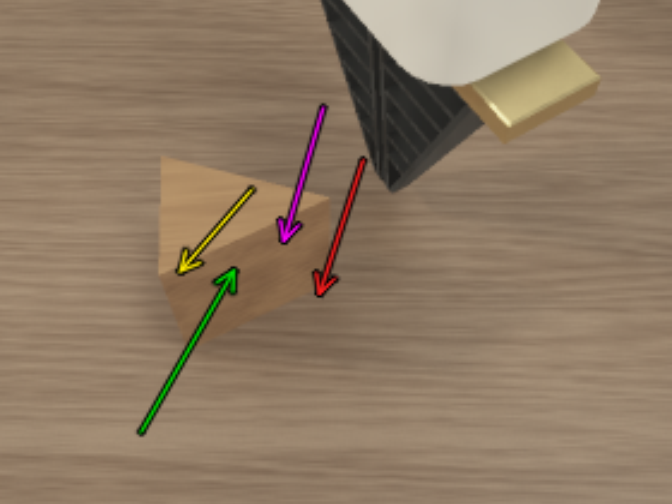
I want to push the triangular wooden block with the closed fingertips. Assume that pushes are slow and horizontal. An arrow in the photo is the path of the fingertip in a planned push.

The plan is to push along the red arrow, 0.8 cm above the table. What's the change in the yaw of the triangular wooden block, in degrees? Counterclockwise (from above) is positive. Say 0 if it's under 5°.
-30

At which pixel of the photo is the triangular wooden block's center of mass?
(227, 252)

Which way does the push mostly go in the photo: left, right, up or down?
down
